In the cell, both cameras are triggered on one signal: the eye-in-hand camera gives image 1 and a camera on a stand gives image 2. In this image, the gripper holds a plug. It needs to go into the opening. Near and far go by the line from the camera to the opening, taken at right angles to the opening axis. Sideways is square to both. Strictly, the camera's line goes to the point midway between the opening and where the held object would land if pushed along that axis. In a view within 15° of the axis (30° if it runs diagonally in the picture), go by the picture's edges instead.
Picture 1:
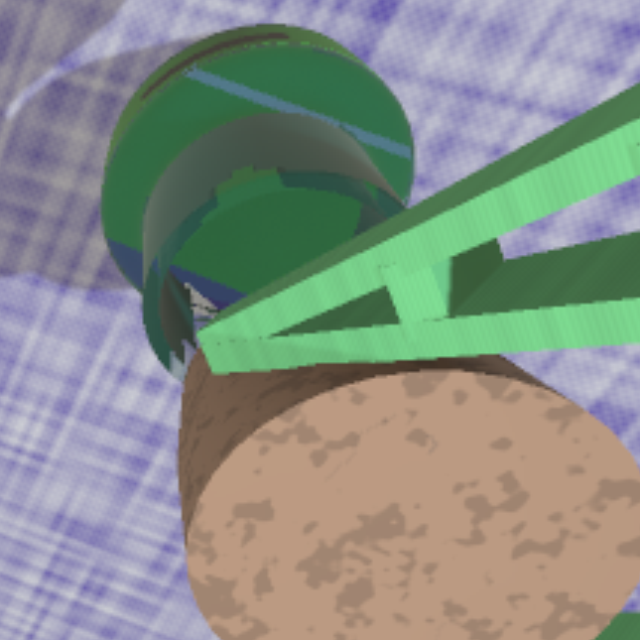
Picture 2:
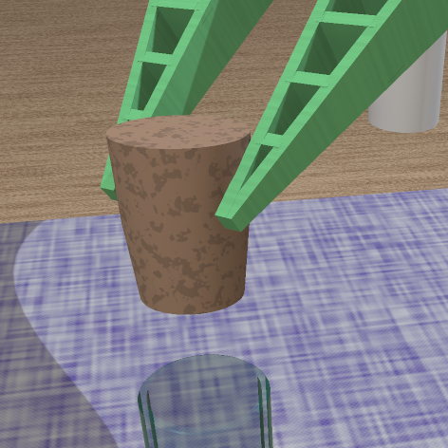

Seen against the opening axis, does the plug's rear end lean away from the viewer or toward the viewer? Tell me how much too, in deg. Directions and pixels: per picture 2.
away, 6.1°
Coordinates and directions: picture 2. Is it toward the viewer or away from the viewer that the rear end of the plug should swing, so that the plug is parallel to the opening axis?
toward
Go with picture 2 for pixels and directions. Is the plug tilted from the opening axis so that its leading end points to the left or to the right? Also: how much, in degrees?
left, 1.2°
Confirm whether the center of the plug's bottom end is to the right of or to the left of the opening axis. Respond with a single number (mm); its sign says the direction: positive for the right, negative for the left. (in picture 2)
-0.3
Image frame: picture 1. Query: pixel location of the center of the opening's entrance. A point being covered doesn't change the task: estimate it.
(278, 298)
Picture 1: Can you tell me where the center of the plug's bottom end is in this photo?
(302, 391)
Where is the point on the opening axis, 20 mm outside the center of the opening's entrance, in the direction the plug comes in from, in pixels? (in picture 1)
(294, 351)
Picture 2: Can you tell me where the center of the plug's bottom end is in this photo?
(192, 292)
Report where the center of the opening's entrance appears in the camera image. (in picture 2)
(204, 391)
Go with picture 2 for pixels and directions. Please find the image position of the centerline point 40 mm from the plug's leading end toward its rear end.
(179, 132)
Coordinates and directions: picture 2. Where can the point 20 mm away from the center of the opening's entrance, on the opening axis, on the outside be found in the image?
(198, 330)
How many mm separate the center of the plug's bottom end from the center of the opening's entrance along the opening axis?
31.8 mm
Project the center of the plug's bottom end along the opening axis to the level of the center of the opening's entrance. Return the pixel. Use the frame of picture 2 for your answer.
(203, 391)
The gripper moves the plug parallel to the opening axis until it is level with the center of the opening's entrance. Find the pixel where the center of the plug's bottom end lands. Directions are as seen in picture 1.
(275, 299)
